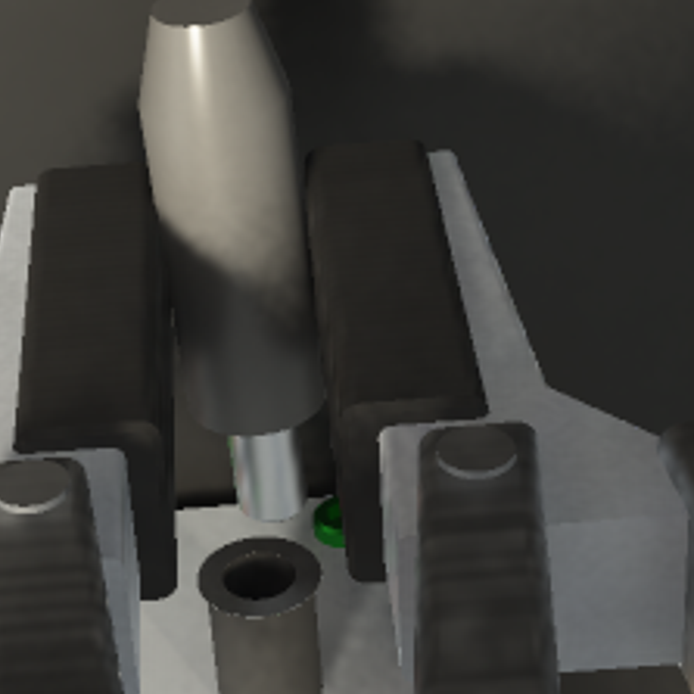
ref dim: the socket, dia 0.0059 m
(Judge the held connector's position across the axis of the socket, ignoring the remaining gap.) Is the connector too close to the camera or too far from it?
Too far
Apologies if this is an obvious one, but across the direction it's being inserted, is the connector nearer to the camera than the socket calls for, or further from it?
further
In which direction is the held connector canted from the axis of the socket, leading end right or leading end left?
Right
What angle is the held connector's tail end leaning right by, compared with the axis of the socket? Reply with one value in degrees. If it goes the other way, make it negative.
-2
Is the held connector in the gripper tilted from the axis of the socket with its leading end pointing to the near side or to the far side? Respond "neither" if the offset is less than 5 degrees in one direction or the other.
neither
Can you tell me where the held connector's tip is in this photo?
(274, 508)
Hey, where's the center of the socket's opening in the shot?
(259, 576)
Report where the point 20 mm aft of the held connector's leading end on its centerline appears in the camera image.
(243, 296)
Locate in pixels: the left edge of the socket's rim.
(222, 579)
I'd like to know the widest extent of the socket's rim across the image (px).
74
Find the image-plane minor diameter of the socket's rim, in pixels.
47
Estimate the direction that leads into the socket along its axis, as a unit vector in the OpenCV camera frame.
[0.10, 0.86, 0.51]
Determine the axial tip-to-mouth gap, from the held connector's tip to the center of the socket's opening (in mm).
5.2
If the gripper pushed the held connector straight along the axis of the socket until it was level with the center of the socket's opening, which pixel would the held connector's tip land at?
(278, 559)
